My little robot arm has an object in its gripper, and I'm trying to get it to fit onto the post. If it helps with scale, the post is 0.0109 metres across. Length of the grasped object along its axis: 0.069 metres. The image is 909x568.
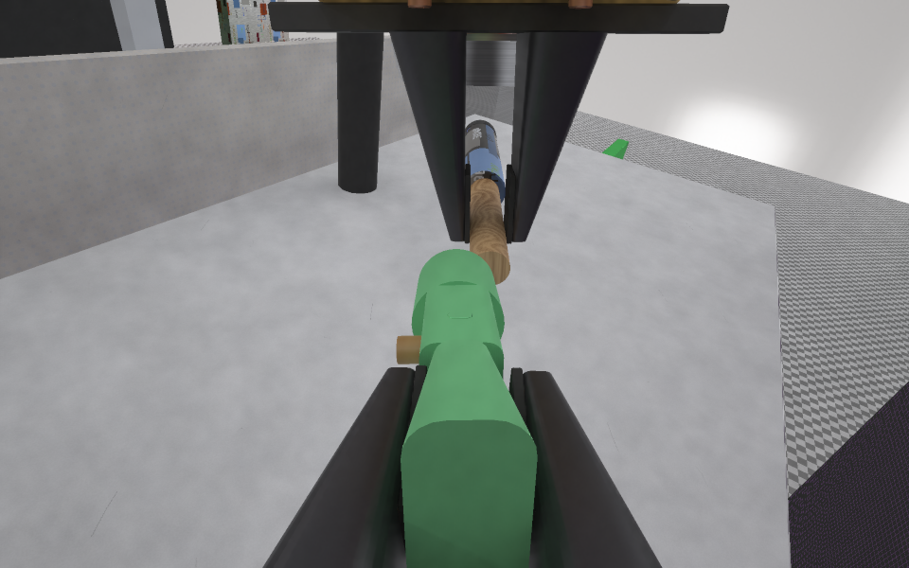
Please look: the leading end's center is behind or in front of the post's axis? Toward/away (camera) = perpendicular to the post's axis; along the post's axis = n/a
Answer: In front
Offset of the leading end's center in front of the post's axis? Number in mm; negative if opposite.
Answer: +3.9
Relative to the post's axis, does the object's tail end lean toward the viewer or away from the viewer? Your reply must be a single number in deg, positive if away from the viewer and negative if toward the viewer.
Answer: -12
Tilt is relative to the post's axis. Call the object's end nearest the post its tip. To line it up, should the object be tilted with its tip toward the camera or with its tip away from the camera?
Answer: Tilt it 12° with its tip toward the camera.
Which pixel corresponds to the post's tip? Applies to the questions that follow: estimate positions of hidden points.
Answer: (490, 269)
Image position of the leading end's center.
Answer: (456, 285)
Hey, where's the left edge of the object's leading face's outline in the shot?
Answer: (418, 286)
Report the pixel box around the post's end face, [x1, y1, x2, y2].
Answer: [469, 251, 510, 285]
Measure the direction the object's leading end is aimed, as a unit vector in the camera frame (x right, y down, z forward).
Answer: [-0.02, -0.36, 0.93]
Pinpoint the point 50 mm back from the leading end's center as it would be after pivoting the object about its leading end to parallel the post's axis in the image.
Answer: (449, 470)
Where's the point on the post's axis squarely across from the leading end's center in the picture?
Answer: (492, 297)
